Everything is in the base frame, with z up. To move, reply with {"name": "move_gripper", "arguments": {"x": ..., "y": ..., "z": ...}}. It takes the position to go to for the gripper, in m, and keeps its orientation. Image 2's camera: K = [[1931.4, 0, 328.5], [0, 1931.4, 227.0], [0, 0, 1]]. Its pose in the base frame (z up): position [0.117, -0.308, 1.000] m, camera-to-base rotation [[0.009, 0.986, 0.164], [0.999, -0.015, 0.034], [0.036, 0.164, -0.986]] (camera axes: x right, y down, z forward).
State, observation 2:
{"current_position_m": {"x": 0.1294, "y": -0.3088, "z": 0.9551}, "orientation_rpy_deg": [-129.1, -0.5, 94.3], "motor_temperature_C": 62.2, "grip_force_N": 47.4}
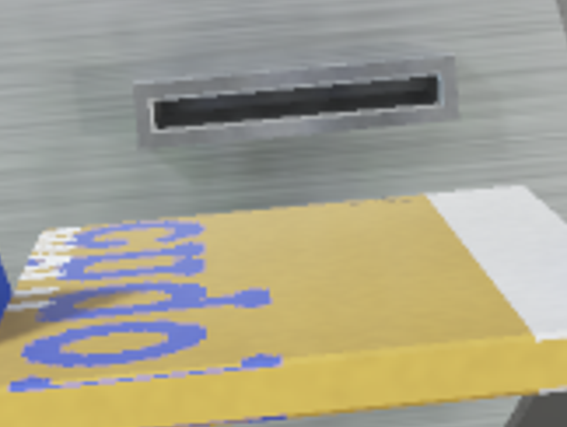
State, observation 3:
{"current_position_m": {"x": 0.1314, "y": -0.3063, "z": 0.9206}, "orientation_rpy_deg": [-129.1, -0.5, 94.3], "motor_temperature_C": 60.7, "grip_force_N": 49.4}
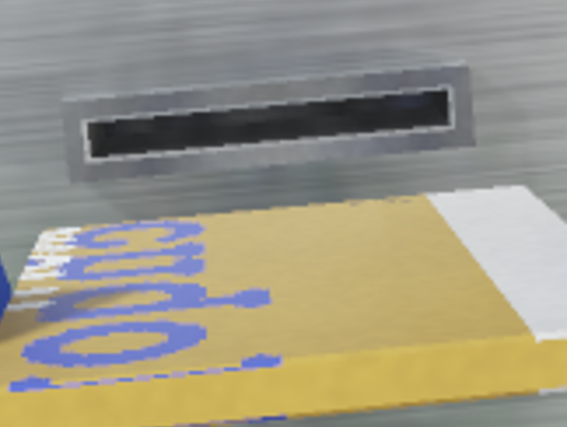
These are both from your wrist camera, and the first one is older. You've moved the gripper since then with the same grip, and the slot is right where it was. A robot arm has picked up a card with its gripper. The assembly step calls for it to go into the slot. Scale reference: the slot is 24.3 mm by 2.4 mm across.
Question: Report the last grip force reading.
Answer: 49.4 N
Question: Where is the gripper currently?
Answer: {"x": 0.1314, "y": -0.3063, "z": 0.9206}
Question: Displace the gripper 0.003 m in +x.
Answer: {"name": "move_gripper", "arguments": {"x": 0.1344, "y": -0.3063, "z": 0.9206}}
